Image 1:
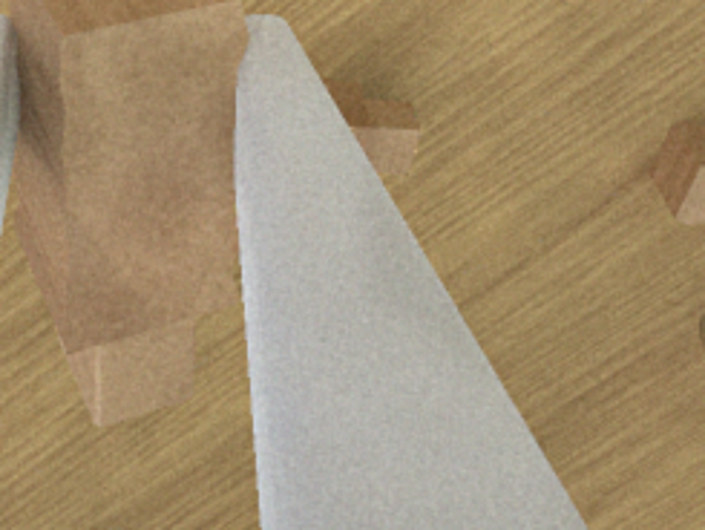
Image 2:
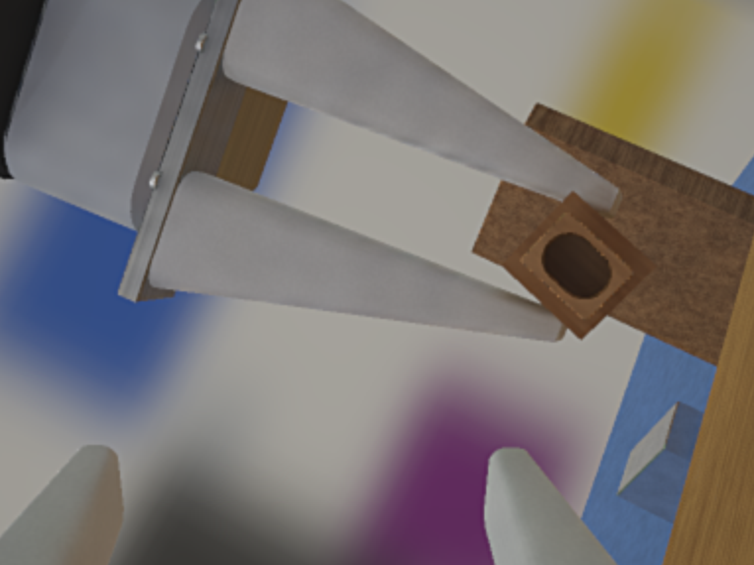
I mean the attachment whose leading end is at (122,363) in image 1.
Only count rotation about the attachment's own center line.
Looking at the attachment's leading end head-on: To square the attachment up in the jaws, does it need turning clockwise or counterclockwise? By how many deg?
counterclockwise, 21.9 degrees
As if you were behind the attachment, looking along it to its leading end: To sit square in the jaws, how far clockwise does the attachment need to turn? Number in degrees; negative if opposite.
21.9
